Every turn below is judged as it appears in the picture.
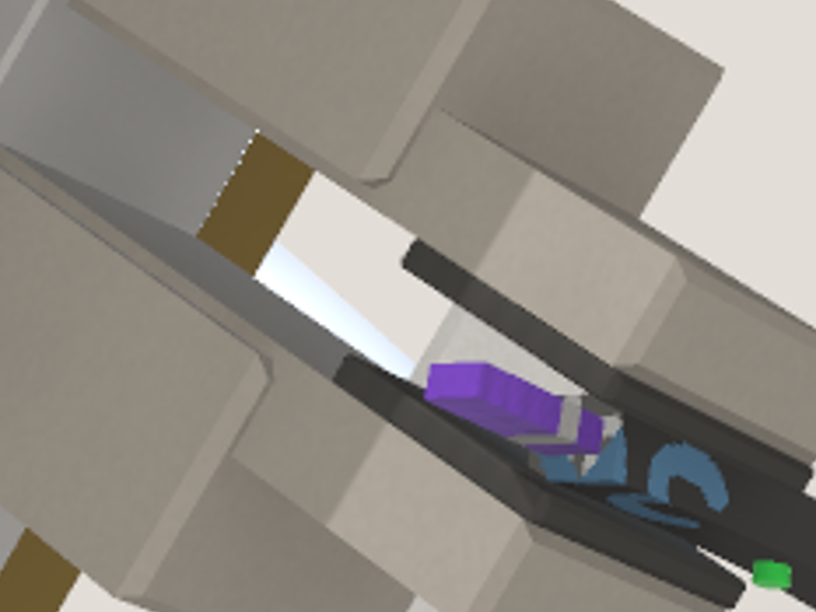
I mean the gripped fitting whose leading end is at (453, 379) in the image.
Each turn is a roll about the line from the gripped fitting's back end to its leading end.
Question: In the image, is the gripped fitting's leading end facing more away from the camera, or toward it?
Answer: toward
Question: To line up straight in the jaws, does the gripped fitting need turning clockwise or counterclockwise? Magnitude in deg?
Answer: clockwise, 28°
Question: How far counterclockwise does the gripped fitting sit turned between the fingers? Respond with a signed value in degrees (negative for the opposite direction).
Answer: +28
